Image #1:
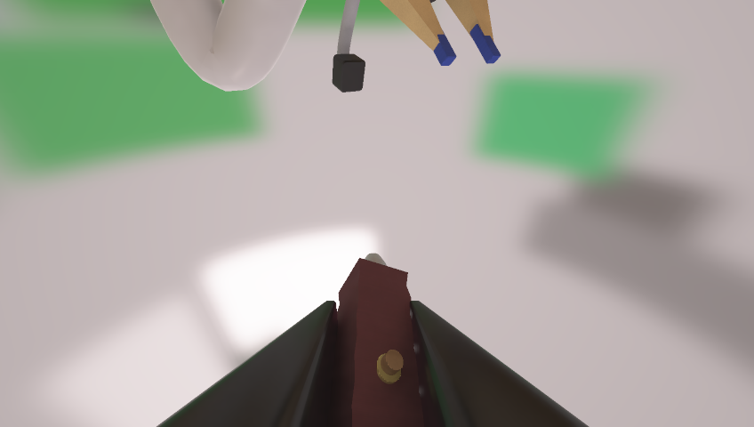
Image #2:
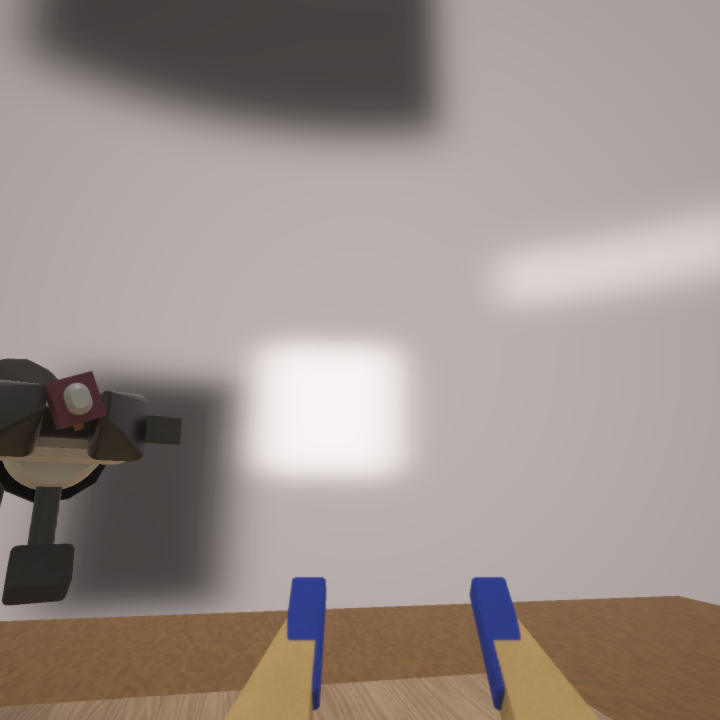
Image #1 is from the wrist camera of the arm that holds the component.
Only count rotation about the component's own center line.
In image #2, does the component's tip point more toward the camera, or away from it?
toward

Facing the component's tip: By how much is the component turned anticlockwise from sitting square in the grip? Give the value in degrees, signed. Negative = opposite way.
+24

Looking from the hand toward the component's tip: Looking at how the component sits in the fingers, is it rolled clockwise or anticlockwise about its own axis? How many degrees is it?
24° clockwise
